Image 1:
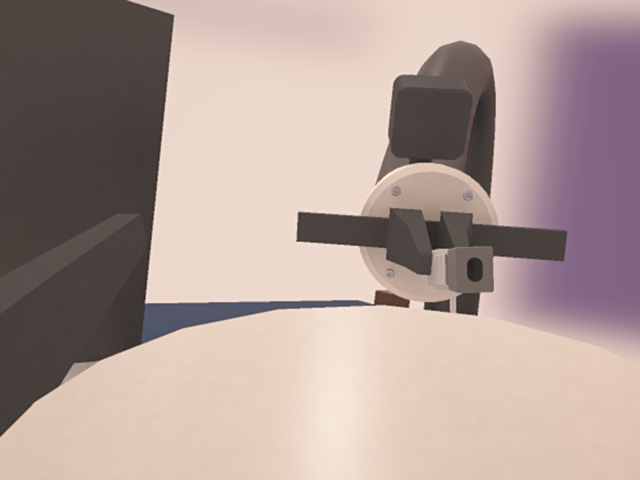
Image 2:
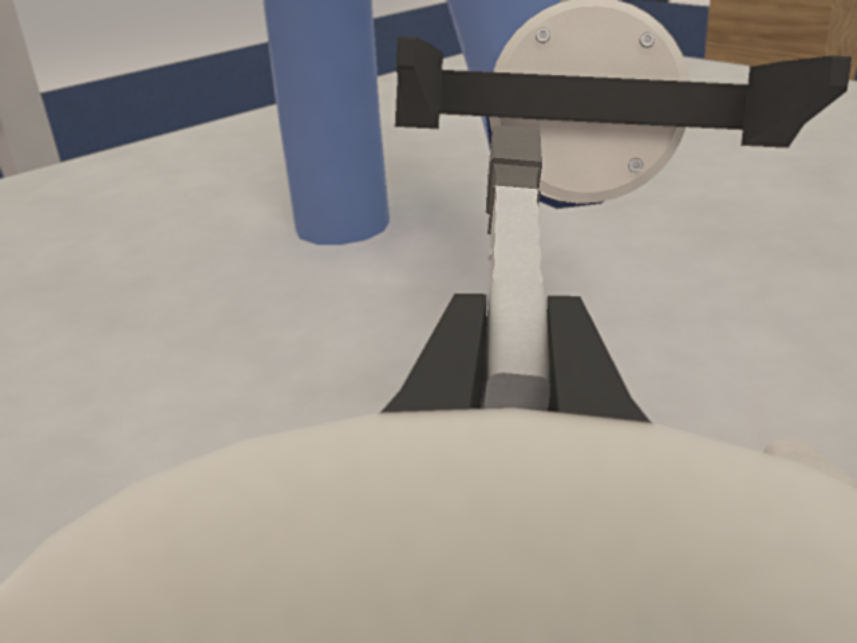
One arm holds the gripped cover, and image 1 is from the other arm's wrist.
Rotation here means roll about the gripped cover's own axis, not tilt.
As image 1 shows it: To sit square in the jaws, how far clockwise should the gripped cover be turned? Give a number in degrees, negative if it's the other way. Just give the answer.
5
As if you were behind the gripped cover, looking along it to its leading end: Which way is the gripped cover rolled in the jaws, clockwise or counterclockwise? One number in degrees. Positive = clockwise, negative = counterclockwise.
5
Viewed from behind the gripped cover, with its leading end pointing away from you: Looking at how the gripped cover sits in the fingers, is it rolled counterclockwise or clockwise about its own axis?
Clockwise
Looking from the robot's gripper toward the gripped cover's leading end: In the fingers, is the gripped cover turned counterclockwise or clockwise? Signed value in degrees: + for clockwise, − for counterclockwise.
5
